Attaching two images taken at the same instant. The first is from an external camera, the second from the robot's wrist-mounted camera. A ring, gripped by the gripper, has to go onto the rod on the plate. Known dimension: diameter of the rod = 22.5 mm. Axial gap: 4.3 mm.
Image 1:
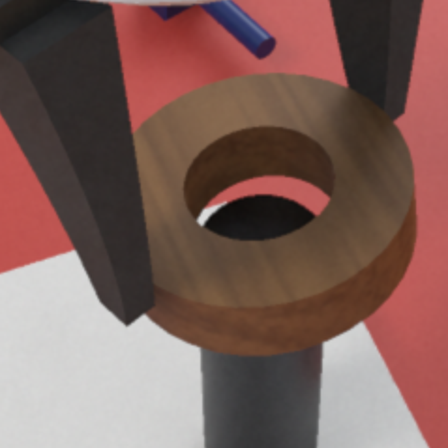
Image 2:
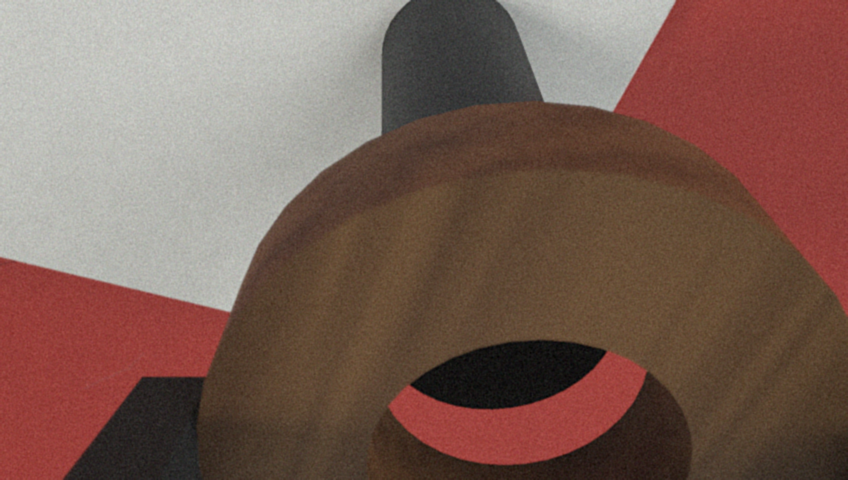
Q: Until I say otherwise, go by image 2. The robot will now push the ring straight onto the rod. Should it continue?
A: Not yet. Swing the ring's back end 7° away from the camera, pivoting on its leading end. Then push it straight on.
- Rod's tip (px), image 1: (262, 247)
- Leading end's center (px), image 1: (267, 231)
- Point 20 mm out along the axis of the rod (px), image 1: (263, 173)
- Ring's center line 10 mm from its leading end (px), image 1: (260, 192)
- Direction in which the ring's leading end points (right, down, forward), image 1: [0.07, 0.74, 0.67]
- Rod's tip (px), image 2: (499, 329)
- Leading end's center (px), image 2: (511, 365)
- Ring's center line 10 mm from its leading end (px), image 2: (524, 445)
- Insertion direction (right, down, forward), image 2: [-0.04, -0.59, 0.81]
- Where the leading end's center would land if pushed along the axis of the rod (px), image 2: (505, 332)
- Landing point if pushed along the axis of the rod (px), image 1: (267, 246)
